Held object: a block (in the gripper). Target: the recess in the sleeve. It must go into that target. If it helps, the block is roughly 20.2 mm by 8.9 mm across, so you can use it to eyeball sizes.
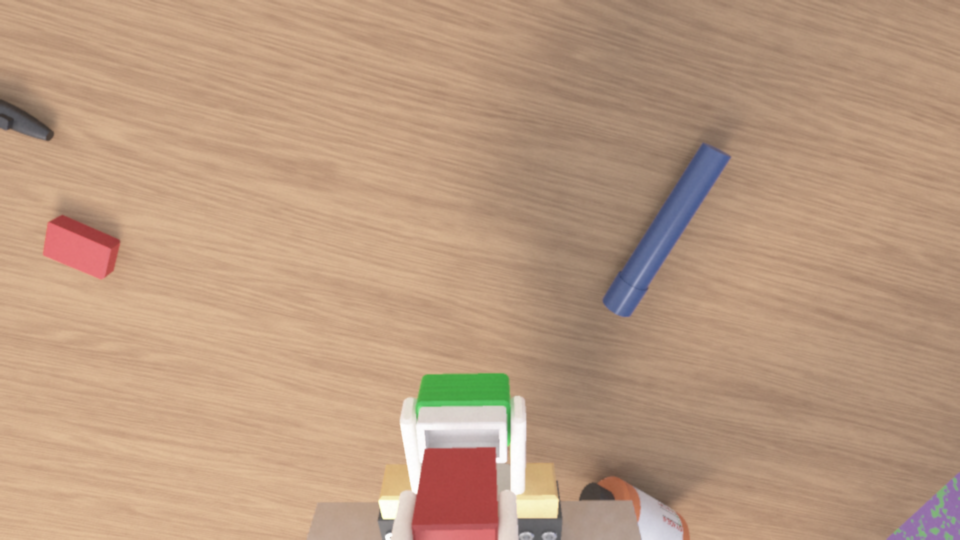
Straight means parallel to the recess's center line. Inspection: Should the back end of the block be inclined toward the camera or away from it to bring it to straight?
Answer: The back end should be inclined 3° away from the camera.
